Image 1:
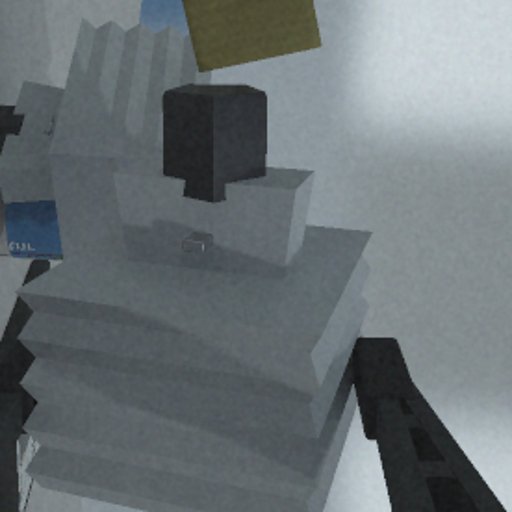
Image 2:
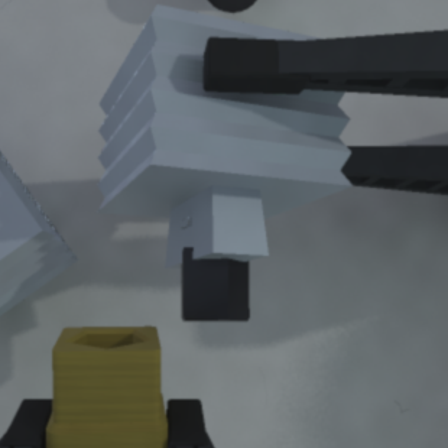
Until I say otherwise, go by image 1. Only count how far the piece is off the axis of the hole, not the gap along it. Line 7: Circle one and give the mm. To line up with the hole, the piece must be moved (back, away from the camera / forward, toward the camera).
Back, away from the camera, 24.8 mm
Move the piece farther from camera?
Yes
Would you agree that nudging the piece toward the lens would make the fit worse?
Yes
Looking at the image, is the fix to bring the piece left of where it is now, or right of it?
The fix is to bring it right.
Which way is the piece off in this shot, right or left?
It's off to the left.
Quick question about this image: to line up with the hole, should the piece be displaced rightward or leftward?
It should be displaced rightward.
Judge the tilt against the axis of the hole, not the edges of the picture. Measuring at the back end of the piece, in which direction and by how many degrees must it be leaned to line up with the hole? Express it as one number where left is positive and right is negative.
-13°
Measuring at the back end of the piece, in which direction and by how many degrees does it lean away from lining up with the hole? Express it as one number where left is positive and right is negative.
+13°
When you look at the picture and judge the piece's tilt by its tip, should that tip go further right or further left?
The tip should go further left.
